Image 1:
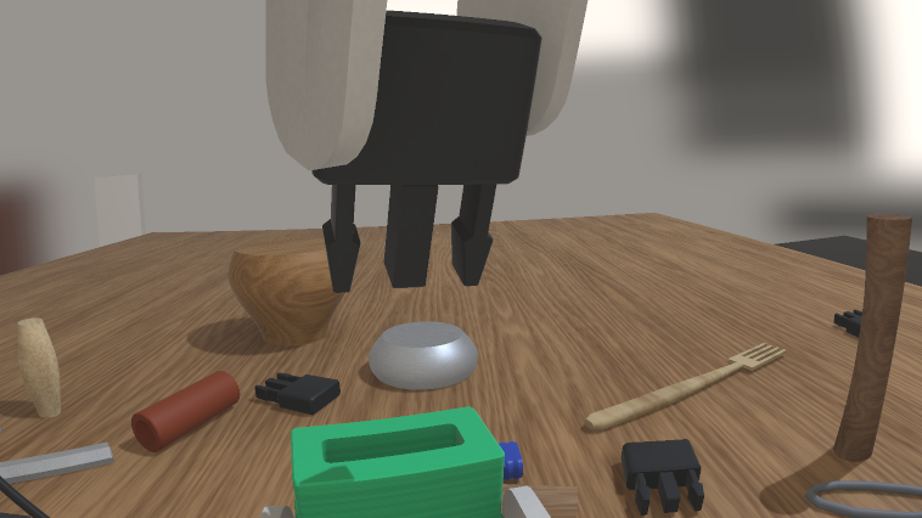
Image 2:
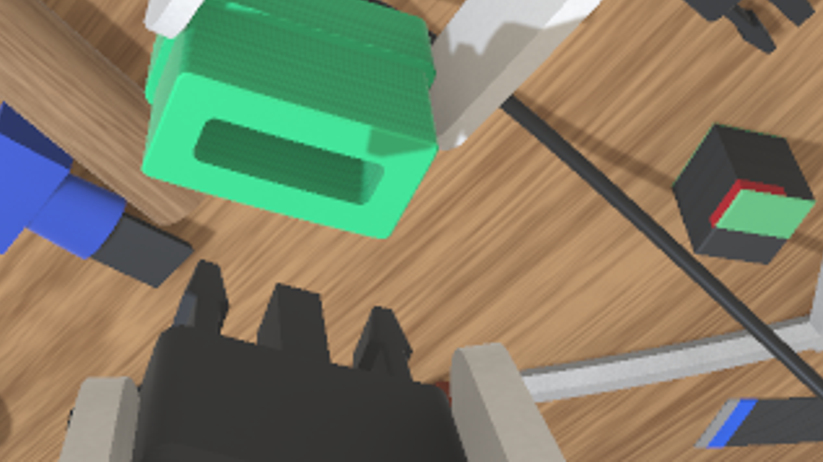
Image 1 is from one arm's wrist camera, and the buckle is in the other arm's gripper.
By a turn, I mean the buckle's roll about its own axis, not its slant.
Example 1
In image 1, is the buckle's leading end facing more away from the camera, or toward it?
Away
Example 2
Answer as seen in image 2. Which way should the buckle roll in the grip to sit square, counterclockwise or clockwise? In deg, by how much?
Counterclockwise, 23°
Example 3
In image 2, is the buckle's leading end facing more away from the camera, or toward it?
Away
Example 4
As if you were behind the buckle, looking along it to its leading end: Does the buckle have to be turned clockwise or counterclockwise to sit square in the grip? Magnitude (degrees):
Counterclockwise, 23°
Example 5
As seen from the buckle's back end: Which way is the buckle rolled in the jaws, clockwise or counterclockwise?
Clockwise
